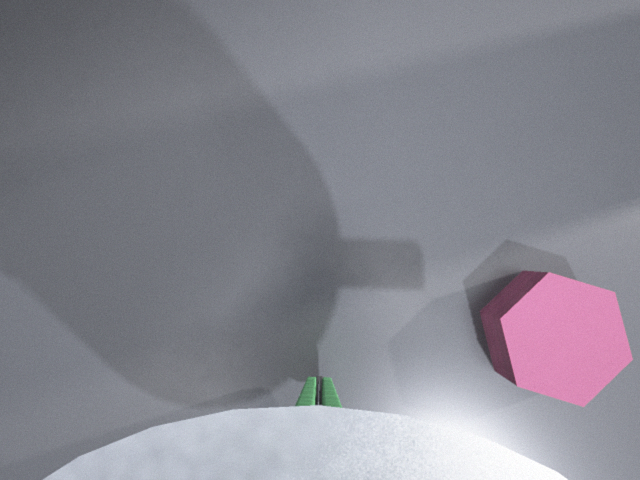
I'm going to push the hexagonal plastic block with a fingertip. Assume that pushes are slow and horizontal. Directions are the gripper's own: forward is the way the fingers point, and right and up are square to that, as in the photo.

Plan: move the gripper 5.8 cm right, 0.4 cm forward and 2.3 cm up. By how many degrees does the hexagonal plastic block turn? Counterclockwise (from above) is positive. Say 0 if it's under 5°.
-17
